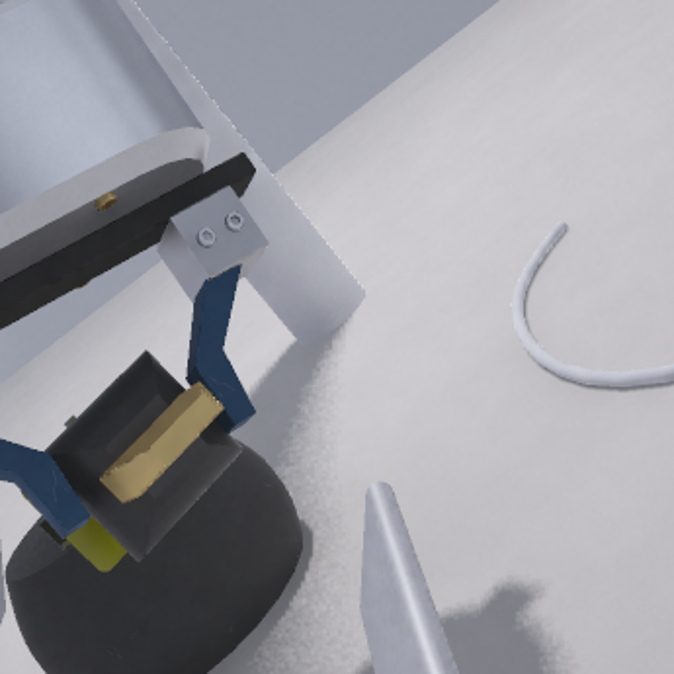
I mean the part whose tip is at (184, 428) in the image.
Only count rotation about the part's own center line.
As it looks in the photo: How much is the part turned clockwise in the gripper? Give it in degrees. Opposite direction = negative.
-14

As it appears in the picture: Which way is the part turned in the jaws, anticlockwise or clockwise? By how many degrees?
Anticlockwise, 14°

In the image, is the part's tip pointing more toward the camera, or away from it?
Toward

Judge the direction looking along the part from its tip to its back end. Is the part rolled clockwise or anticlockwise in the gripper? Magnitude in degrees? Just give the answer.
Anticlockwise, 14°

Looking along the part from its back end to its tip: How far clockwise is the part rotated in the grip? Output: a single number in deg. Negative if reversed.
14
